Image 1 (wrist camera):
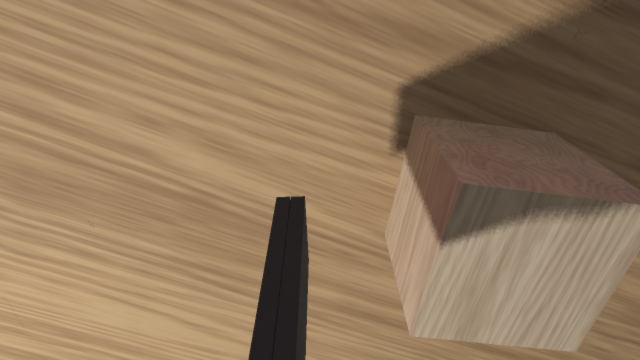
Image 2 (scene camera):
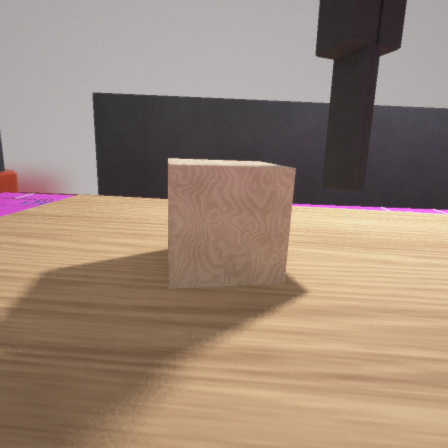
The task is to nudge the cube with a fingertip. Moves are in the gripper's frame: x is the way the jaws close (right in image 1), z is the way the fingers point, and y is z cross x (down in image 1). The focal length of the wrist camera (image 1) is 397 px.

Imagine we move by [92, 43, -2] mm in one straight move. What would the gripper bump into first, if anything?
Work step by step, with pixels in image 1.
Path of the gripper's tip: [293, 227] to [561, 322]
Height above the table: 42 mm to 42 mm
After 36 mm, a finger hits the cube at [415, 322].
Answer: The cube

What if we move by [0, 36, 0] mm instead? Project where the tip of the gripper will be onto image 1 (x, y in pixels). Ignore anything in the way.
[300, 310]

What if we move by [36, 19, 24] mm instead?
[394, 227]

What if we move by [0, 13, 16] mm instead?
[298, 230]
